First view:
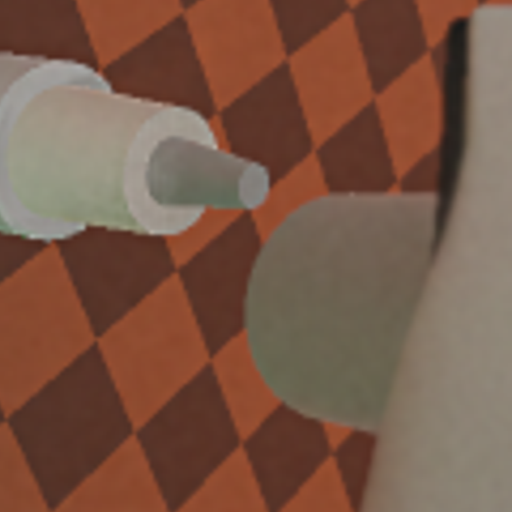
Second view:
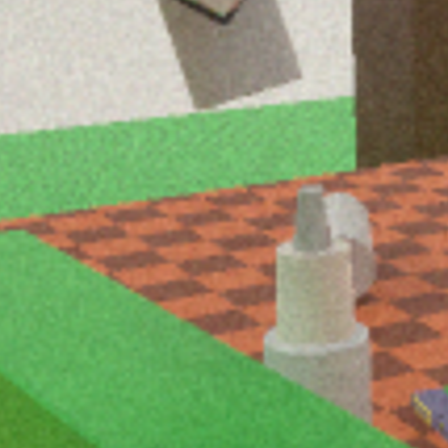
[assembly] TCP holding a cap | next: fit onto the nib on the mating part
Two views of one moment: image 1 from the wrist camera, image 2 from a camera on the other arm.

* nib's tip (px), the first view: (253, 186)
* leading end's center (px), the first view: (342, 306)
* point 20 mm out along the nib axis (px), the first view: (424, 217)
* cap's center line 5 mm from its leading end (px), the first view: (377, 310)
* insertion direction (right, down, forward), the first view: [-0.82, -0.11, 0.56]
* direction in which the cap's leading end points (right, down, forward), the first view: [-0.62, 0.02, 0.78]
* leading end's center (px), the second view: (250, 94)
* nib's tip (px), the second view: (310, 188)
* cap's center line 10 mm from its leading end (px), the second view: (231, 38)
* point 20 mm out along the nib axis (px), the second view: (306, 78)
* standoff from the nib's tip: 18.5 mm
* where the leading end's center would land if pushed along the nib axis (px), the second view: (255, 199)
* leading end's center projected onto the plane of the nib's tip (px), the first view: (183, 269)

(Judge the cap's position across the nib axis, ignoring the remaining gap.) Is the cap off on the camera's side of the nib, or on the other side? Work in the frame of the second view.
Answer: the camera's side

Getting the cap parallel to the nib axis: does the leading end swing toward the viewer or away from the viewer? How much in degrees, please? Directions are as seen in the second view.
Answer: 10 degrees away

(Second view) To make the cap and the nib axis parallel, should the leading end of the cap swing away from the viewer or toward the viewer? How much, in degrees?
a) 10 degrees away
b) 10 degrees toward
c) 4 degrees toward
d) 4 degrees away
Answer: a

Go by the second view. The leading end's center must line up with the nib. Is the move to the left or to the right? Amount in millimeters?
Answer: 9.5 mm right

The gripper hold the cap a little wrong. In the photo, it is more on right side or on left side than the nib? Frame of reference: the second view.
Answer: Left side

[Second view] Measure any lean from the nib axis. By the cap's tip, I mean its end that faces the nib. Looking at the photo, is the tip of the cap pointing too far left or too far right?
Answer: It's pointing too far right.

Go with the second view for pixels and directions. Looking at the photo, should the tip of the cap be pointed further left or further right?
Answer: It should be pointed further left.
